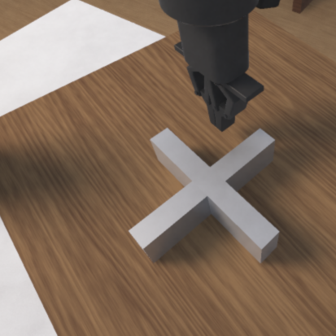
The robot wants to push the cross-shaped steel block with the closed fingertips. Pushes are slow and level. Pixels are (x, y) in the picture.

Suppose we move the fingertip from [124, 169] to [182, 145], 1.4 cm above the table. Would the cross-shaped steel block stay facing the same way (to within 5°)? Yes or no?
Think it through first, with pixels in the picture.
In the picture, it goes mostly right.
The center of mass is at [210, 190].
The push's line passes above the center of mass.
Pushing right, above the center of mass, turns it clockwise.
Answer: No
